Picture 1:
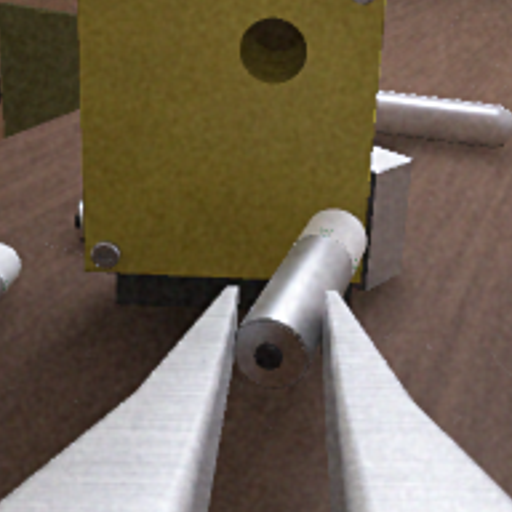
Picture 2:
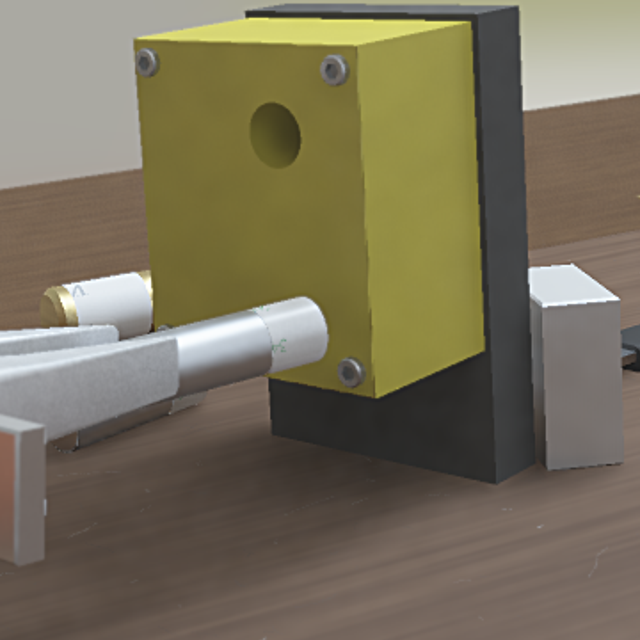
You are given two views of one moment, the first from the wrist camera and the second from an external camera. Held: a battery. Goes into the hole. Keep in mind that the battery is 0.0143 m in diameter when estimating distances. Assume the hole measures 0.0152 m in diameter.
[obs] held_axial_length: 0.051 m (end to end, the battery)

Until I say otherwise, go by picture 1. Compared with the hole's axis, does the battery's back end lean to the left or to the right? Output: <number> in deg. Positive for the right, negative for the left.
-15
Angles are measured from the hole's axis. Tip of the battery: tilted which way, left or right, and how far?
15° to the right
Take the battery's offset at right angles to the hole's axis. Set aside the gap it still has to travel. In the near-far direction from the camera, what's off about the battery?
It's too far from the camera.
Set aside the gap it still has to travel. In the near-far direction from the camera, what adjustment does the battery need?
Move it nearer the camera.
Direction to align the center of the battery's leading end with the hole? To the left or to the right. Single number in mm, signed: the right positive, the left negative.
-15
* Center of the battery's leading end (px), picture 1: [336, 237]
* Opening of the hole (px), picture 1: [273, 51]
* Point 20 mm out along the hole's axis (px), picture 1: [269, 72]
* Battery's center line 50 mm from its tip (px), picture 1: [269, 354]
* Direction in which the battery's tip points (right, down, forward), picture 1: [0.20, -0.32, 0.93]
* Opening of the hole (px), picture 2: [274, 135]
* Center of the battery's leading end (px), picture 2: [309, 328]
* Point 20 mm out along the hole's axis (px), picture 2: [215, 150]
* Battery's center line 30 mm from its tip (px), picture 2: [192, 358]
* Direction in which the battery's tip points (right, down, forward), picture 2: [0.84, -0.16, 0.51]
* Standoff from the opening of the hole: 12 mm
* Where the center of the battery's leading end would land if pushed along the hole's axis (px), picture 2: [342, 316]
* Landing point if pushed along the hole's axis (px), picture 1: [334, 216]
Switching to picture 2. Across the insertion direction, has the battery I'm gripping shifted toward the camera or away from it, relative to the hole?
It has shifted toward the camera.
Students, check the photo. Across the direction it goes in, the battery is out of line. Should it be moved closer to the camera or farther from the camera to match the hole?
Farther
